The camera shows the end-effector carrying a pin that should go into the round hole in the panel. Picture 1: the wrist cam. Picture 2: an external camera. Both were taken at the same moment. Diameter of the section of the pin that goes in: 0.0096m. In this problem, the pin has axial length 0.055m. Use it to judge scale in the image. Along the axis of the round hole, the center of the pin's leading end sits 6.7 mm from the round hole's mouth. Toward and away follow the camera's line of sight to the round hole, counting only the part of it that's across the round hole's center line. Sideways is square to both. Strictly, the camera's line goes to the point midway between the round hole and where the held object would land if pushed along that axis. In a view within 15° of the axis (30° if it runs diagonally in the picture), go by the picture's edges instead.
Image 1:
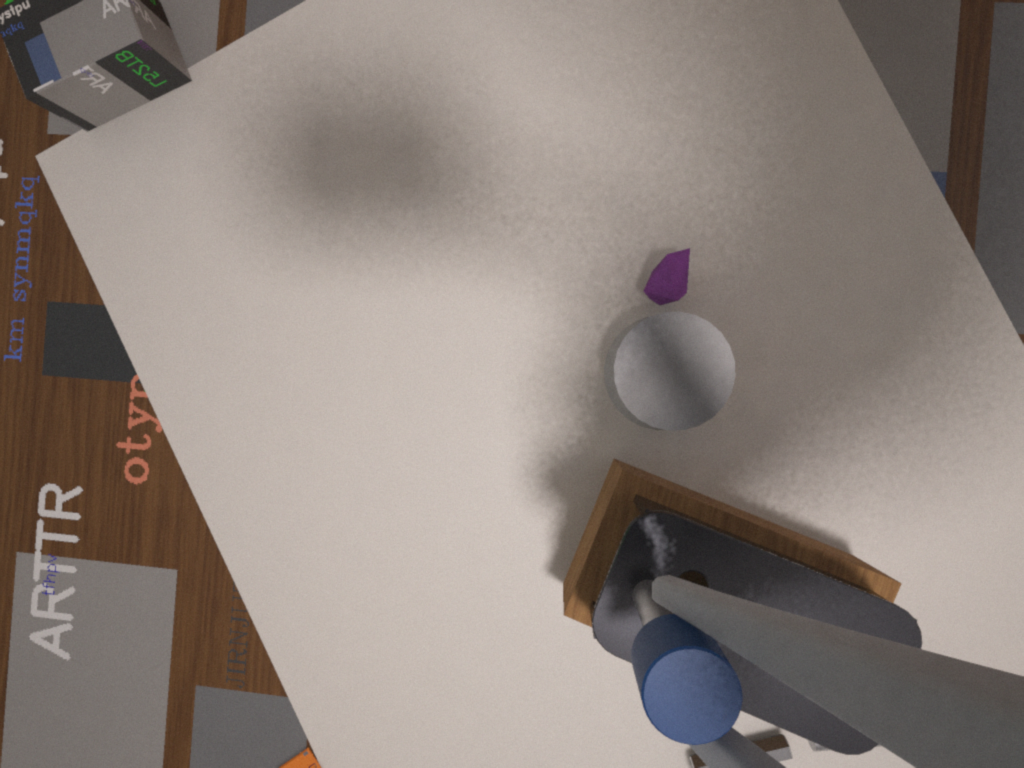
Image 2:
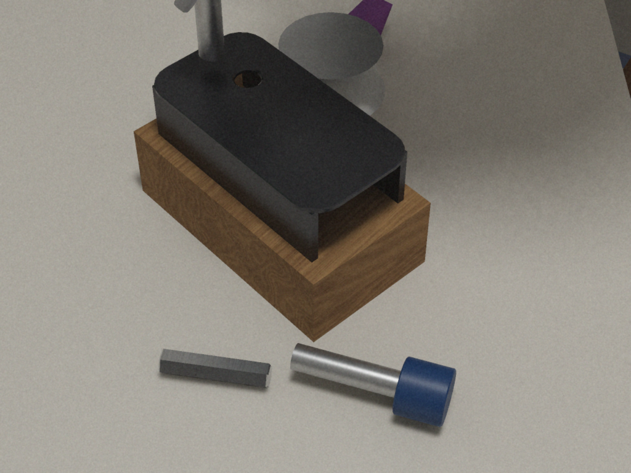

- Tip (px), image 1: x=648, y=595
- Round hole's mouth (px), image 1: x=692, y=588
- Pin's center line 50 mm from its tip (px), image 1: x=686, y=682
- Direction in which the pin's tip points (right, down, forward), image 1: [0.08, 0.00, 1.00]
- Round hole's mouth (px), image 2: x=247, y=77
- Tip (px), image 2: x=211, y=52
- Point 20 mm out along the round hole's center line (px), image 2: x=245, y=34
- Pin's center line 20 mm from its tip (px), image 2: x=208, y=9
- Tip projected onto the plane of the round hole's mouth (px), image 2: x=212, y=66
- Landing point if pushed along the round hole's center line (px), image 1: x=645, y=587

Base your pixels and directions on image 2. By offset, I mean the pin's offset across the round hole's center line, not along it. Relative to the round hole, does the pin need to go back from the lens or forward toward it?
Forward toward the lens, 7.3 mm.

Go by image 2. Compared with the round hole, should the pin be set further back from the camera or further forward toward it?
Further forward

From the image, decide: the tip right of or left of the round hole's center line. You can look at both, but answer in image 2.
Left

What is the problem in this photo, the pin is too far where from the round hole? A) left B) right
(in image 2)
A

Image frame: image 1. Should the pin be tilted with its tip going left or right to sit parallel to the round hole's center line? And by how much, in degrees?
0°
